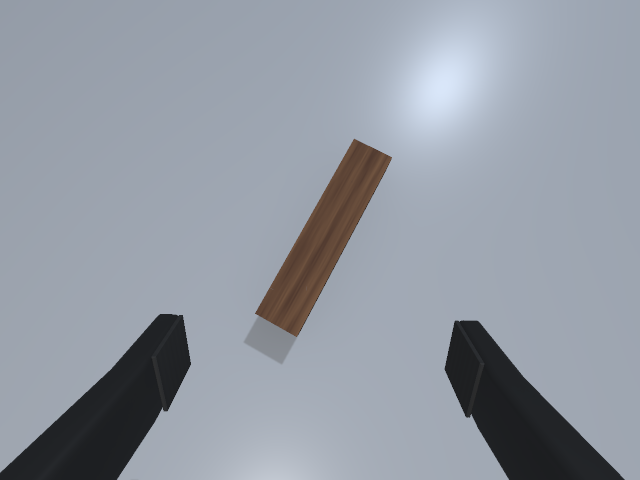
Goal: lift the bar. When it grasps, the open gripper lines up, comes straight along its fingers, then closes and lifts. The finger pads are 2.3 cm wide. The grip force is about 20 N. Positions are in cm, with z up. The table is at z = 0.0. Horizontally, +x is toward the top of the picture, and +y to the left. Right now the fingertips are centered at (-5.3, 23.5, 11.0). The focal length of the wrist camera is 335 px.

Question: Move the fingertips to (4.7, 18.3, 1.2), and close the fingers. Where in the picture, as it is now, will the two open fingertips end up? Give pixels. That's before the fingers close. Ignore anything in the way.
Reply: (323, 184) and (458, 187)

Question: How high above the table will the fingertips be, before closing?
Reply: 1.2 cm

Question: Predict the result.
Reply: A finger hits the bar on the way in.

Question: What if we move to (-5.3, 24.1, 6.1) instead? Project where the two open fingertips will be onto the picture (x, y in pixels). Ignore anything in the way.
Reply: (213, 332) and (402, 336)

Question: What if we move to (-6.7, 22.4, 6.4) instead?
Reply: (243, 360) and (439, 365)

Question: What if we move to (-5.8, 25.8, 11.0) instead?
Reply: (125, 352) and (388, 358)

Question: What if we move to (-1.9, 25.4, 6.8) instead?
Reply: (187, 265) and (377, 269)

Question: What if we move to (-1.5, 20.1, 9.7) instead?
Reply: (285, 246) and (508, 251)

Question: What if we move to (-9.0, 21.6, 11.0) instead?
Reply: (234, 448) and (512, 454)

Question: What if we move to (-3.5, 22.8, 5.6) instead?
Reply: (242, 296) and (422, 300)

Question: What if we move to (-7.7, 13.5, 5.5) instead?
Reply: (417, 379) and (605, 383)
